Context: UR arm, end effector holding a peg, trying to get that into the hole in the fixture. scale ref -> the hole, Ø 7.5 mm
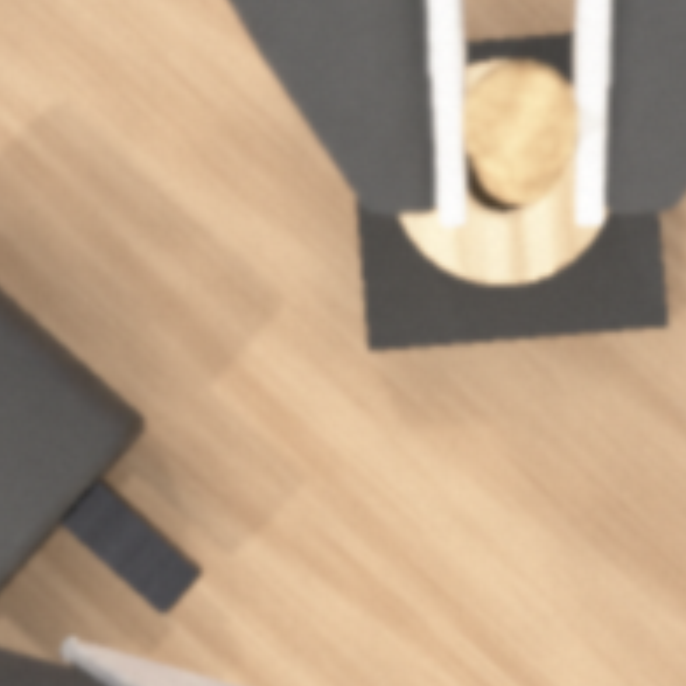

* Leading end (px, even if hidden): x=520, y=160
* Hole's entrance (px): x=502, y=172
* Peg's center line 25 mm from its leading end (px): x=520, y=143
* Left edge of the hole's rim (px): x=462, y=172
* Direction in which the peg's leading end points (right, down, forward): [0.02, 0.03, 1.00]
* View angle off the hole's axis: 2°
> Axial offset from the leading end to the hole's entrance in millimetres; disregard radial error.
Can't tell exactly when looking along the axis: roughly 17 to 41 mm. A look from the side would help.
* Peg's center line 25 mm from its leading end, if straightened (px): x=520, y=144
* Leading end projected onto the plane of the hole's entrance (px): x=521, y=173
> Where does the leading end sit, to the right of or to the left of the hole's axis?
Right
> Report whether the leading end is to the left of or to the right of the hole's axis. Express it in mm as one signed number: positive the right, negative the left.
1.7
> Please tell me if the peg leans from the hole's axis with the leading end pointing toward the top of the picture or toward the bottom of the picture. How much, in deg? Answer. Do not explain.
0°
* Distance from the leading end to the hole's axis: 1.7 mm
